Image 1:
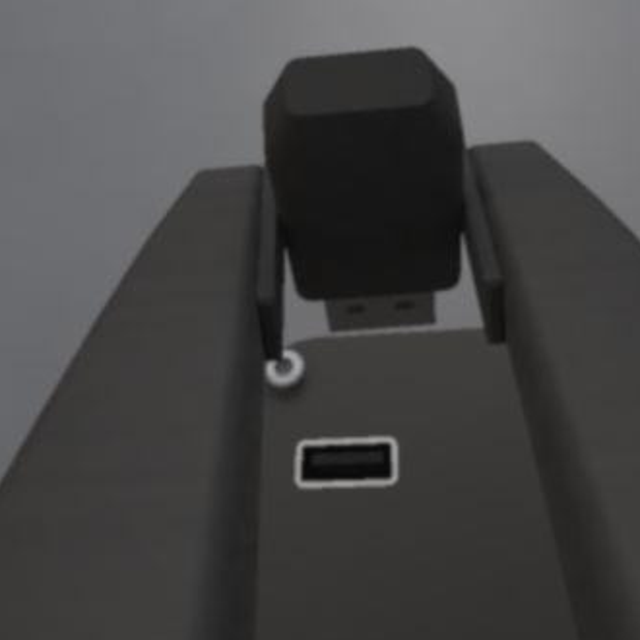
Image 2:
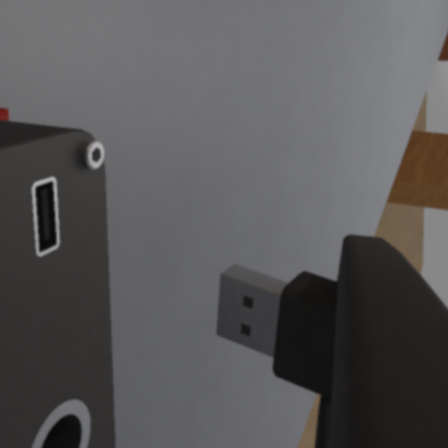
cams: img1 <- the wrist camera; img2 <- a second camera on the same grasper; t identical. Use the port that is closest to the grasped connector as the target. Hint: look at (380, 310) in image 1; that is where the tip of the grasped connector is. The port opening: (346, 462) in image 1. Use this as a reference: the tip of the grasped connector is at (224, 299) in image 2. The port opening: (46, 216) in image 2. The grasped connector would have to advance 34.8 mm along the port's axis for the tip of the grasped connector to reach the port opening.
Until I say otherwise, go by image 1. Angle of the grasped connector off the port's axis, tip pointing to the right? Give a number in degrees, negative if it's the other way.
-4
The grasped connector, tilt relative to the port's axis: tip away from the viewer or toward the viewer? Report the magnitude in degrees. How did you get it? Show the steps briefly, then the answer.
If it were straight, the grasped connector would be seen about 31° from end-on
It's seen about 24° from end-on
Its rear end leans 31 - 24 = 7° toward the viewer, so its tip points away from the viewer
=> away, 7°
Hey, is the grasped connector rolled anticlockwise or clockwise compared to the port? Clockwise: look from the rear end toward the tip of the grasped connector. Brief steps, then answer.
Across its tip, its midline runs from (327, 314) to (433, 305)
Matched to the port, that would run from (327, 310) to (434, 309)
So it's rolled about 4° anticlockwise
=> anticlockwise
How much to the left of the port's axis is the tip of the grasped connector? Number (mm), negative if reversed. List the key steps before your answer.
Tip at (380, 310), port at (346, 462)
Gap along the axis ≈ 34.8 mm
Pushed straight in, it lands at (420, 448)
Its miss has a component of 74.6 px to the right
Scale that way ≈ 7.48 px/mm
Offset = 74.6 / 7.48 = 10.0 mm
=> -10.0
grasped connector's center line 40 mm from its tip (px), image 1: (359, 108)
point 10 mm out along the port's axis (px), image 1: (332, 427)
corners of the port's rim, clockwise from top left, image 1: (301, 445), (391, 442), (392, 479), (300, 482)
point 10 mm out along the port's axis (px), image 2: (93, 224)
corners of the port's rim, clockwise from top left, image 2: (34, 186), (53, 180), (57, 244), (38, 253)
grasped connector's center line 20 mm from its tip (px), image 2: (332, 339)
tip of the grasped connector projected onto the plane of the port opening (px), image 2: (54, 265)
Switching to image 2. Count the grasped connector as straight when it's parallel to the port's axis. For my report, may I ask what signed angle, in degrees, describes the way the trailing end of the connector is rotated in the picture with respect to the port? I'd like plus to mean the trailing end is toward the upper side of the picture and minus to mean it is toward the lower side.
-8°
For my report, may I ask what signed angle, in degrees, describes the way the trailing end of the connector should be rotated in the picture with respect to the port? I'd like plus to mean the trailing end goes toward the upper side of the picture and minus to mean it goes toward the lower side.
+8°
